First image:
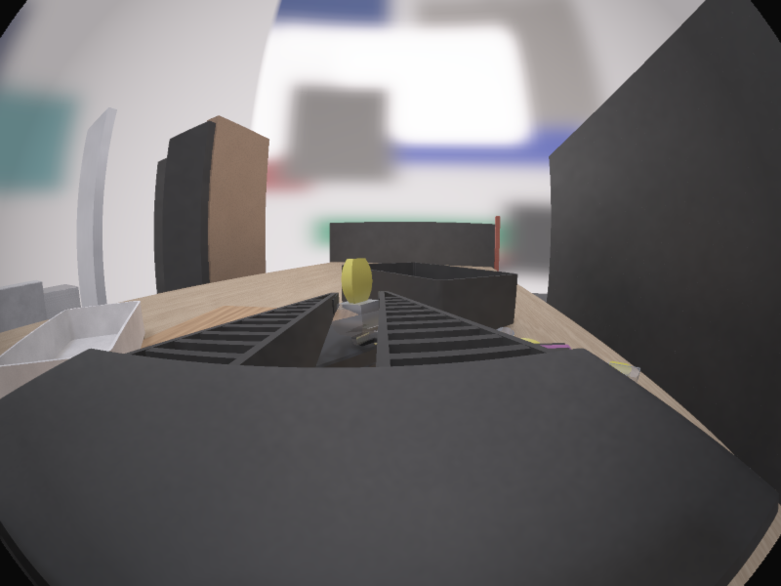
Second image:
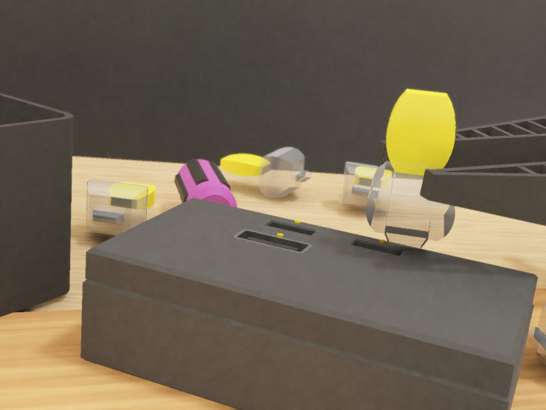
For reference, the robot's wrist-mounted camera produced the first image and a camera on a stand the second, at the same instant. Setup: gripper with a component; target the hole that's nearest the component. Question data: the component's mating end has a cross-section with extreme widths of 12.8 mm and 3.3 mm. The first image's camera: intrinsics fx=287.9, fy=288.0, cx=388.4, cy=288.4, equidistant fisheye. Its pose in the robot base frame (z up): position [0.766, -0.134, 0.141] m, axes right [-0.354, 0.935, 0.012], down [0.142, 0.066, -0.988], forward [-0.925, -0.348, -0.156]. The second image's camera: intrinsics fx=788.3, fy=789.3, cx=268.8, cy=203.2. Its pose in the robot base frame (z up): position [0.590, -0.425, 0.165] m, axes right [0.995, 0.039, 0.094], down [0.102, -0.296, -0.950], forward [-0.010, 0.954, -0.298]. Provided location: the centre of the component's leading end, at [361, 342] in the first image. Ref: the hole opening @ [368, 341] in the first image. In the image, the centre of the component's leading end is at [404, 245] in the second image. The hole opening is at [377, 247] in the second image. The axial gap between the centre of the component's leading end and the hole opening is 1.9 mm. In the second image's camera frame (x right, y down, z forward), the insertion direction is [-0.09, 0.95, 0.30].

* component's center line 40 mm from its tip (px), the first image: [356, 270]
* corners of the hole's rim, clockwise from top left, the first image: [356, 343], [374, 337], [380, 339], [362, 345]
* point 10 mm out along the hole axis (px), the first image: [368, 325]
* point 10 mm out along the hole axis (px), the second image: [382, 216]
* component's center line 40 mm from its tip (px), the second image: [423, 115]
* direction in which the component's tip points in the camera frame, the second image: [-0.07, 0.93, 0.36]
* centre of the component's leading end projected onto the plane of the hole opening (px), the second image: [403, 251]
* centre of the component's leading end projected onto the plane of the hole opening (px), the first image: [361, 345]
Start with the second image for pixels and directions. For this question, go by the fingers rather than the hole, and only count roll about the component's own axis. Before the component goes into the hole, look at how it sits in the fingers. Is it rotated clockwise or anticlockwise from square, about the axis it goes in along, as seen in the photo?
It's rotated clockwise from square.
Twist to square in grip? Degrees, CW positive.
-31°
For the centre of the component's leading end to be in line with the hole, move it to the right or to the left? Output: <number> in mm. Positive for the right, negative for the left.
-7.8
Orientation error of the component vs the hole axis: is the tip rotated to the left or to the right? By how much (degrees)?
right, 1°
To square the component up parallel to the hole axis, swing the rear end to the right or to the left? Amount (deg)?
right, 1°
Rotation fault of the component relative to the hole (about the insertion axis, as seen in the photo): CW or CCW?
CCW
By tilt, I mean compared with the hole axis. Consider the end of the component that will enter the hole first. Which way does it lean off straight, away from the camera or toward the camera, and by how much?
Away from the camera, 4°
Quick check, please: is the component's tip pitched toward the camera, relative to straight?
No
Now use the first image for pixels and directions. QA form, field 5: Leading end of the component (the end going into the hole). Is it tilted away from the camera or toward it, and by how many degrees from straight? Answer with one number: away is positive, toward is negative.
-3°
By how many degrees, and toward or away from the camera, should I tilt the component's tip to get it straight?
3 degrees, away from the camera.
